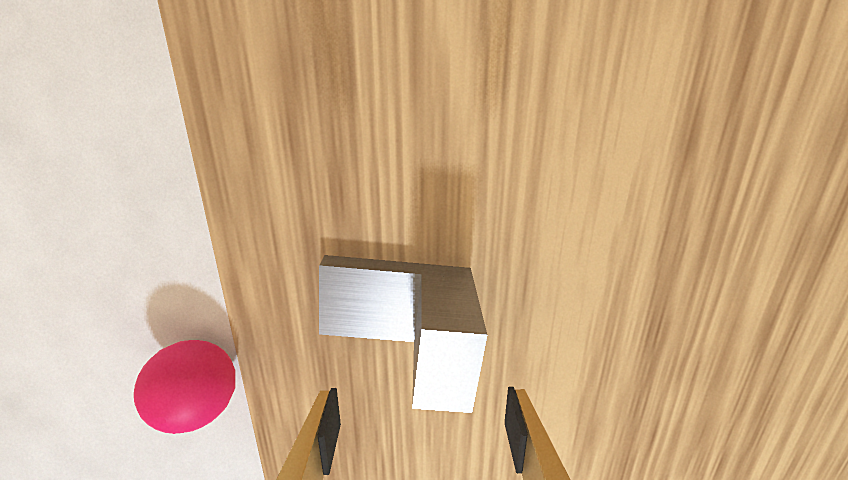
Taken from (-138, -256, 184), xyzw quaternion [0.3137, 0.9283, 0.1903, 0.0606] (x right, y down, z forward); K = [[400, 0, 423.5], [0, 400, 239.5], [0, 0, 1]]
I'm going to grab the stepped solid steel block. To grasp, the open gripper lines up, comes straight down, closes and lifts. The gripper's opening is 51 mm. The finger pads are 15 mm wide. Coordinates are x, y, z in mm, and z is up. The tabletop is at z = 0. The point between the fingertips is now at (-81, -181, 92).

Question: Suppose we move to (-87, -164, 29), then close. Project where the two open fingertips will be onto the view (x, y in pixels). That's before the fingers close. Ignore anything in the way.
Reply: (399, 316) and (510, 316)

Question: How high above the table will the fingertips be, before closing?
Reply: 29 mm

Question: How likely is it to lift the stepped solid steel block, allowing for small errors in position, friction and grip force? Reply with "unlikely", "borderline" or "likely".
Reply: likely

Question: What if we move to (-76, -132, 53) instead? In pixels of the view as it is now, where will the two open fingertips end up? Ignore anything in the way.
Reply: (421, 409) and (538, 408)

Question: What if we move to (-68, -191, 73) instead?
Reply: (303, 364) and (449, 363)

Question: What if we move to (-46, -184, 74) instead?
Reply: (270, 408) and (410, 407)

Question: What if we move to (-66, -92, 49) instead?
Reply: (456, 462) and (562, 461)

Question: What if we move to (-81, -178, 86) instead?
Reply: (348, 398) and (507, 397)

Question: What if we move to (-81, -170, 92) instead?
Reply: (362, 427) and (524, 425)

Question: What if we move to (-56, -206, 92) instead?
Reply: (222, 394) and (392, 393)

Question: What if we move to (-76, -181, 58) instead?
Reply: (344, 345) and (477, 344)
